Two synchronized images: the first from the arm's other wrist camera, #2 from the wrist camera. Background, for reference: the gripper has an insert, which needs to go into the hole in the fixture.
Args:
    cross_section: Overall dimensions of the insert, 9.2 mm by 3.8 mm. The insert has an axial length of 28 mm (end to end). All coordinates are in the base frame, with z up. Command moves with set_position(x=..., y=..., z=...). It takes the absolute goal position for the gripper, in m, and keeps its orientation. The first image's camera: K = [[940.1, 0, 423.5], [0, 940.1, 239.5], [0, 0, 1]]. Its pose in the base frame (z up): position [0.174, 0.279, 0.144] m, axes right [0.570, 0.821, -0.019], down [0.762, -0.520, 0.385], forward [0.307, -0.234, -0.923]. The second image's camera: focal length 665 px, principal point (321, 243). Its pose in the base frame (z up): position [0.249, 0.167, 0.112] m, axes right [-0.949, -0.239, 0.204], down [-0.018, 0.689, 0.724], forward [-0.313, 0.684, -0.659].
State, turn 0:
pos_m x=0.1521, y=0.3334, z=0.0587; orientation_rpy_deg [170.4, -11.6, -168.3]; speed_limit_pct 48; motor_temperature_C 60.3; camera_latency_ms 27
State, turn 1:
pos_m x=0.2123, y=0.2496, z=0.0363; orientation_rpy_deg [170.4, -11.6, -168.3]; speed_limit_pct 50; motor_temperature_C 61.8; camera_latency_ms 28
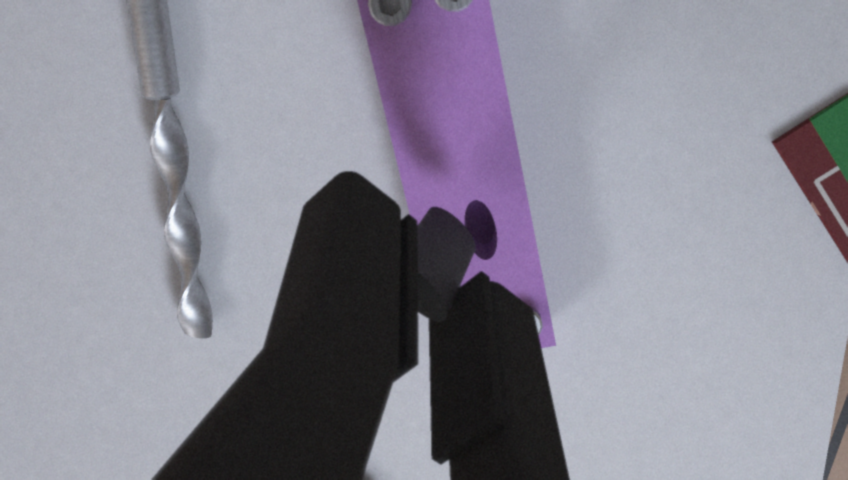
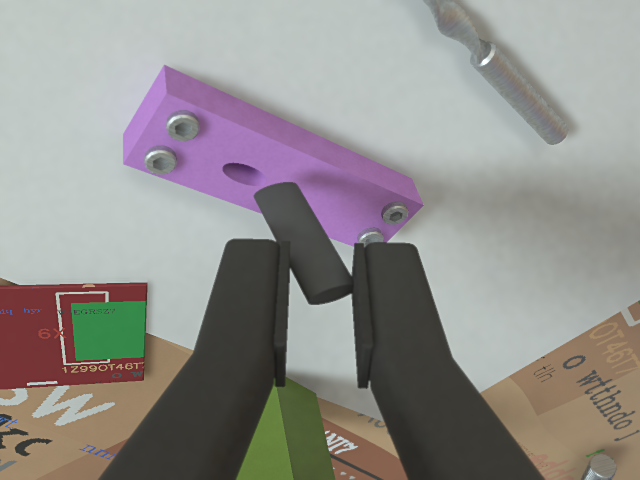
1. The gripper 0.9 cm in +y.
set_position(x=0.2123, y=0.2586, z=0.0363)
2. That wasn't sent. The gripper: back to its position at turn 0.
set_position(x=0.1521, y=0.3334, z=0.0587)
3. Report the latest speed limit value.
50%
